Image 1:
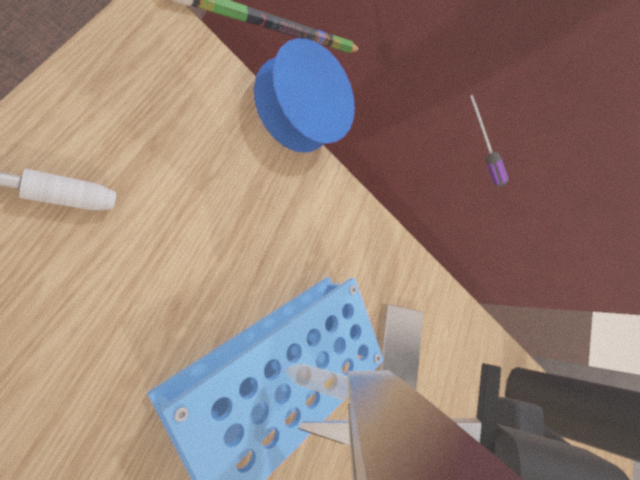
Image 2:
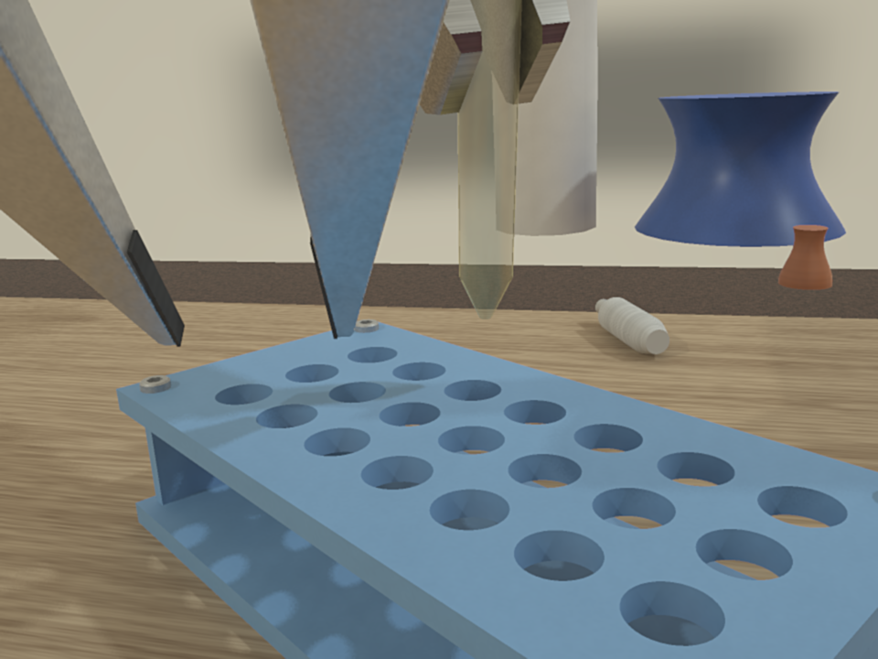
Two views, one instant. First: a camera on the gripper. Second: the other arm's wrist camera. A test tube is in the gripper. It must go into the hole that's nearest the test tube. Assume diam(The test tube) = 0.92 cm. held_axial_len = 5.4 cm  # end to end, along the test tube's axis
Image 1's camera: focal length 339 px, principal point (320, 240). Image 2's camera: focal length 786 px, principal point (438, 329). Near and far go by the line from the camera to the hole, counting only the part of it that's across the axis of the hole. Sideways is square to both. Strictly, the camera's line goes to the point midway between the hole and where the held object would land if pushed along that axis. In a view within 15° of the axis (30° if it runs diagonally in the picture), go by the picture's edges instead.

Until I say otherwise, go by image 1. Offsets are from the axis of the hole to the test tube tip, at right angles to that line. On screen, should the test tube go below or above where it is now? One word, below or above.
below
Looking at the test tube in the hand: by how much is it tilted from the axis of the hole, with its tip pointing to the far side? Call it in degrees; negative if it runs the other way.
-14
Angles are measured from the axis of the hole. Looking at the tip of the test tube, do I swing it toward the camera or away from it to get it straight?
Away
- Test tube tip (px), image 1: (287, 369)
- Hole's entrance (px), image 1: (272, 369)
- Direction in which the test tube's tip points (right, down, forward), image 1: [-0.80, 0.00, 0.60]
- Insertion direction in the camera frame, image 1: [-0.63, 0.07, 0.78]
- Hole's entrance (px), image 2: (472, 389)
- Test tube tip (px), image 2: (485, 316)
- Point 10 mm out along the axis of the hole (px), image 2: (471, 337)
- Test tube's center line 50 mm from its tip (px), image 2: (489, 16)
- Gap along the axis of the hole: 13 mm
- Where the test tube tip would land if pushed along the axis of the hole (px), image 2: (487, 387)
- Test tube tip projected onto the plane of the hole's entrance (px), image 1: (272, 364)
